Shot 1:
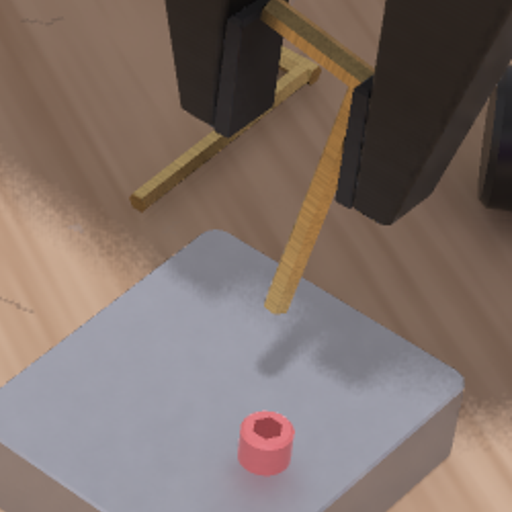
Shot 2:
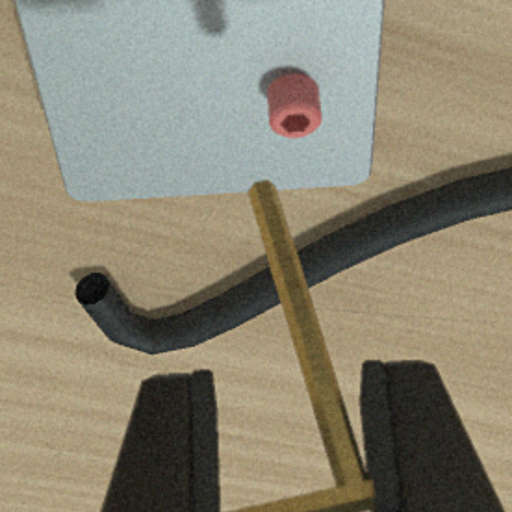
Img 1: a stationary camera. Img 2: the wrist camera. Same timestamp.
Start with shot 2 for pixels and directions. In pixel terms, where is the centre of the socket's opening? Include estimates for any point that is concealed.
(295, 123)

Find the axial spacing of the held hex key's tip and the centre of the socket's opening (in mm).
13 mm

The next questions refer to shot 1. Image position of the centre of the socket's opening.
(267, 428)

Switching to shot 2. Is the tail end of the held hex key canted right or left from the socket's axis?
Right

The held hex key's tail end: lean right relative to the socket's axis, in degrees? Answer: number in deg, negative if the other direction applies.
10.9

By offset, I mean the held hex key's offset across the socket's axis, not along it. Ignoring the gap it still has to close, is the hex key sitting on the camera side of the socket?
Yes

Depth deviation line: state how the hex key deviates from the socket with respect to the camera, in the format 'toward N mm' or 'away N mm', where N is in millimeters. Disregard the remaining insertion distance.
toward 5 mm

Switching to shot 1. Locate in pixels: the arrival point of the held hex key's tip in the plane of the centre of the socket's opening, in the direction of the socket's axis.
(265, 384)

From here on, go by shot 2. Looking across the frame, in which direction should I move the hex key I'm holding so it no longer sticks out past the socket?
To the right.

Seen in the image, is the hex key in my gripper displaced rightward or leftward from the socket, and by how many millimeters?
Leftward, 4 mm

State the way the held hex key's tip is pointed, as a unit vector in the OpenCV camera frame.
[-0.21, -0.83, 0.52]

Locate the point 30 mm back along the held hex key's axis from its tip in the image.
(338, 436)

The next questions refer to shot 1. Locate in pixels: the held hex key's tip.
(275, 305)

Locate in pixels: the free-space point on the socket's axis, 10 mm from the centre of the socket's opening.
(275, 365)

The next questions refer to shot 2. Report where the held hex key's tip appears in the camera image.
(261, 187)

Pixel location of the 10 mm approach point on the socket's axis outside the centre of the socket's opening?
(301, 194)

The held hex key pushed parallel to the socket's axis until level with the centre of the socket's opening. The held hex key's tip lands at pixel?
(255, 95)

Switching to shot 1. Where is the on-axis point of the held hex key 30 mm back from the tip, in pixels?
(348, 122)

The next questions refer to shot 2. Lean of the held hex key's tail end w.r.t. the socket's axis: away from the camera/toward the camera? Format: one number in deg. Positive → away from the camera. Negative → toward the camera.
-0.4
